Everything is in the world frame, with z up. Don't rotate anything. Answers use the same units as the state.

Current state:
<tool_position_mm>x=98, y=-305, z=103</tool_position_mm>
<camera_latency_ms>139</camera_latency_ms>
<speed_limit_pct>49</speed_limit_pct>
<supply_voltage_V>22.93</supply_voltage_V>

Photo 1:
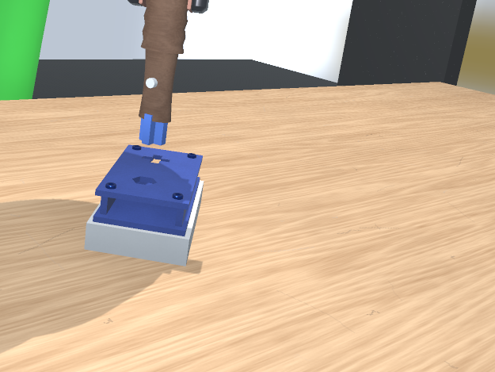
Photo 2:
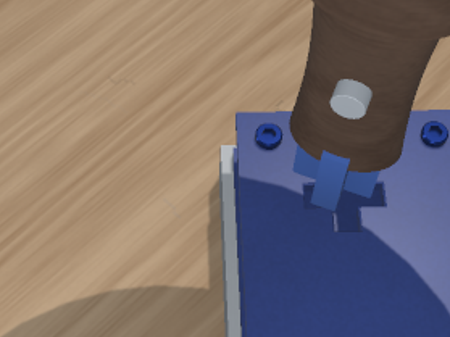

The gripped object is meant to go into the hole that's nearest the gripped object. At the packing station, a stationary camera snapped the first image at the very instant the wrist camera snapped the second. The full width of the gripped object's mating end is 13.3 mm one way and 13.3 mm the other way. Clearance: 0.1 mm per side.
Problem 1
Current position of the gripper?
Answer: x=98, y=-305, z=103
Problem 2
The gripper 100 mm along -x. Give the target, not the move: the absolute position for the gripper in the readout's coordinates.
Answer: x=-2, y=-305, z=103
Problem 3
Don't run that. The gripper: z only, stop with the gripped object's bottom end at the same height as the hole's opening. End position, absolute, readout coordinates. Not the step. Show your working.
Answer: Now at x=98, y=-305, z=103
Move by x=0, y=0, z=-9
x: 98 + 0 = 98
y: -305 + 0 = -305
z: 103 - 9 = 94
Final answer: x=98, y=-305, z=94
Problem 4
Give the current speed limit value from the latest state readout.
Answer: 49%
